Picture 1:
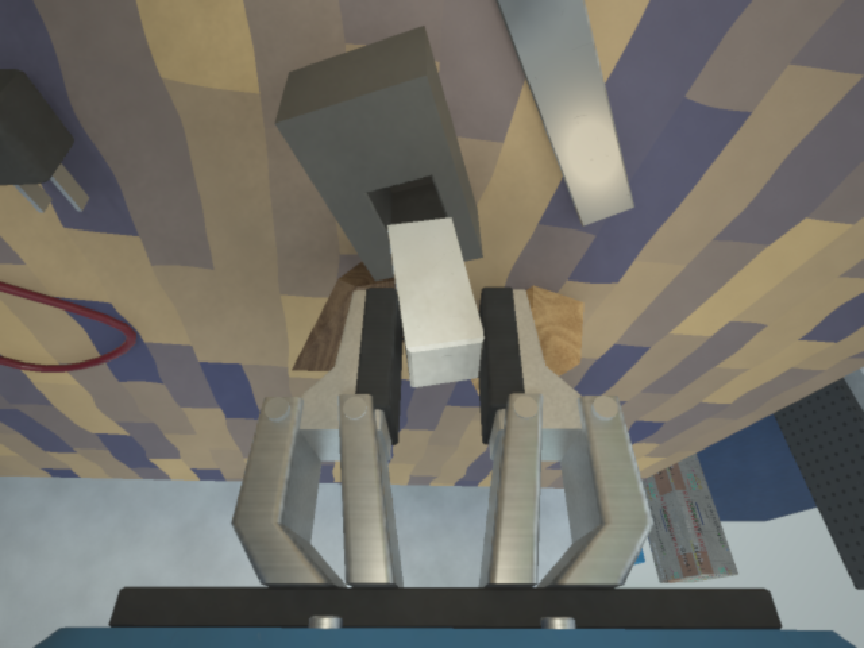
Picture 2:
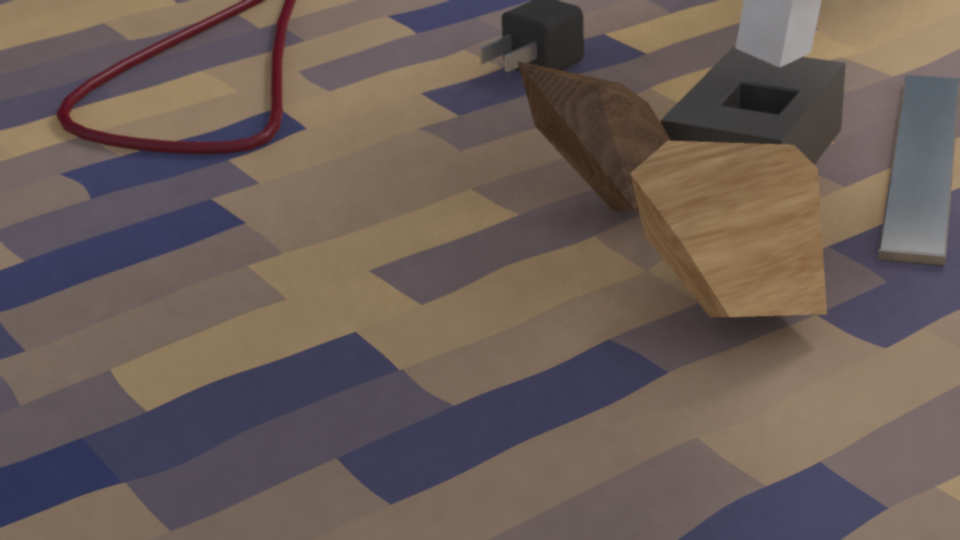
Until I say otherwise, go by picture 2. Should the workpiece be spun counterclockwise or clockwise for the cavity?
Counterclockwise

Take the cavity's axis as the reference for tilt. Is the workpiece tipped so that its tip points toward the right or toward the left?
Its tip points toward the left.

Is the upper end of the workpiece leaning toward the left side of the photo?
No

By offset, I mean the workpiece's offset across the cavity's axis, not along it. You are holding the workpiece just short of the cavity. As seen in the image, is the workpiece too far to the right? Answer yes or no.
Yes

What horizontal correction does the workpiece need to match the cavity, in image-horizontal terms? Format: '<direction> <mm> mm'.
left 4 mm

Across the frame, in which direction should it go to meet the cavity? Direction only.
left

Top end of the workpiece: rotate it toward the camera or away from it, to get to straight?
Away

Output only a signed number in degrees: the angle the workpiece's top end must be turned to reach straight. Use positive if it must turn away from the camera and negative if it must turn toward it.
2

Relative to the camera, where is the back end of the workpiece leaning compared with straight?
Toward the camera
